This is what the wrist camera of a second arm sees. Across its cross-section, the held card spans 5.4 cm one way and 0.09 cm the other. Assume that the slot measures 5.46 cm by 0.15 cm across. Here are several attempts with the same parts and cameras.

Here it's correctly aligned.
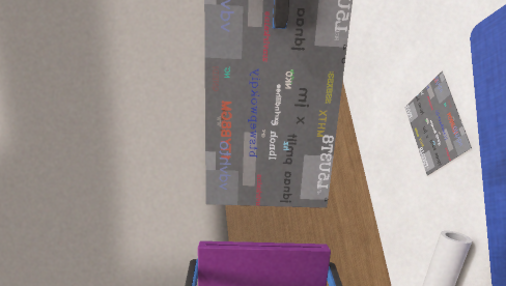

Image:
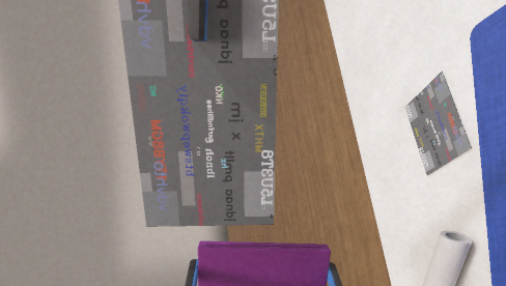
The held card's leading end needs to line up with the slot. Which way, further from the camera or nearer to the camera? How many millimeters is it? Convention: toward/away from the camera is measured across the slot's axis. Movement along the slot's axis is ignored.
8.2 mm further
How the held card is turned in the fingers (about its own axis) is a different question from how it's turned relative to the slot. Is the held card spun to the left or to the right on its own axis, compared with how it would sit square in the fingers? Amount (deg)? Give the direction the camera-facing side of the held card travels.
30° right
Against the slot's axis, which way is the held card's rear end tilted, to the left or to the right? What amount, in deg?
3° left
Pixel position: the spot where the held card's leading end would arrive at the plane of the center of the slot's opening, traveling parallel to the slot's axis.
x=210, y=251
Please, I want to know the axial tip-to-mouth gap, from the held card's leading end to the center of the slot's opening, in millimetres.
12.3

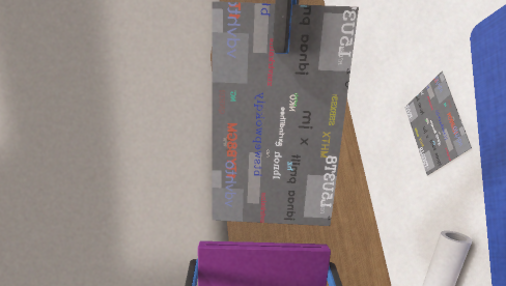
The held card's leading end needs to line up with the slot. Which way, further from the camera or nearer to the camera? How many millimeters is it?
1.3 mm nearer
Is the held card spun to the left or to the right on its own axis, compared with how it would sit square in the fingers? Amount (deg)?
23° right
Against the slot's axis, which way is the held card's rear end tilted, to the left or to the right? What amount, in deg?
0°
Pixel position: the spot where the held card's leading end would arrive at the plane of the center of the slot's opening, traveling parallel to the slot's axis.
x=269, y=244
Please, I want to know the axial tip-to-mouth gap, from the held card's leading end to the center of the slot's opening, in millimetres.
10.9

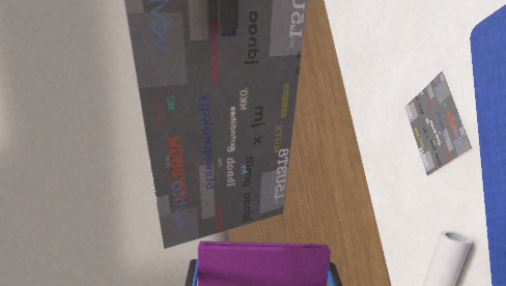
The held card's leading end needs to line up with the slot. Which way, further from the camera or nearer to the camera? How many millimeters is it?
13.3 mm further
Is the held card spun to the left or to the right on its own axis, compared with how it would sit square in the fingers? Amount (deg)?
28° right
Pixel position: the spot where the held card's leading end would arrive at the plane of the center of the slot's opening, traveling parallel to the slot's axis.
x=227, y=256
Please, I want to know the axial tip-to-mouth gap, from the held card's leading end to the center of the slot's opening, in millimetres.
12.4

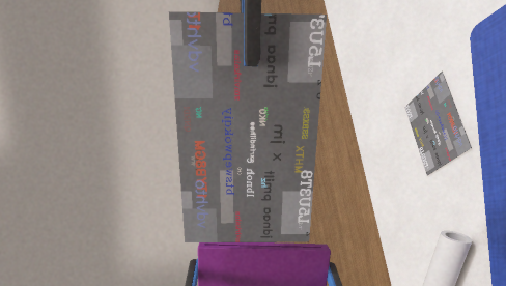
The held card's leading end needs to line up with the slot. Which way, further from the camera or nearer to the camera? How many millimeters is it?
8.7 mm further
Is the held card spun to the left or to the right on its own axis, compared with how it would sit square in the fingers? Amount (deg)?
11° left
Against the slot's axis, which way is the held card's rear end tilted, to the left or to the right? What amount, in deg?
2° left
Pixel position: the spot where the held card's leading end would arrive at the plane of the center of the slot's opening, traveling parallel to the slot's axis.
x=246, y=252
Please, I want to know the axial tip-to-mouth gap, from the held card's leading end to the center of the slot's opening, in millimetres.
5.1

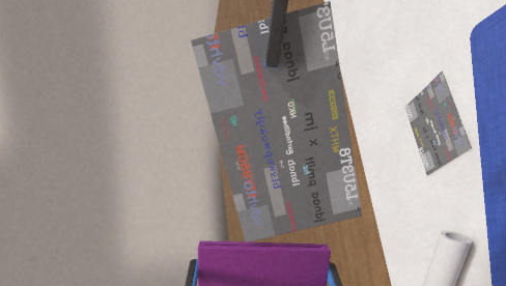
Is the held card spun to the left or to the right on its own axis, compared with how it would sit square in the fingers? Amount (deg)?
0°
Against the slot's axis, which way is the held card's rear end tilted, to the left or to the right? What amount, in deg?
16° left
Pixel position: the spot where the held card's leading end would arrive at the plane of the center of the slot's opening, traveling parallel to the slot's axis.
x=301, y=247
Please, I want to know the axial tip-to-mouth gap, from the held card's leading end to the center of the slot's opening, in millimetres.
8.8
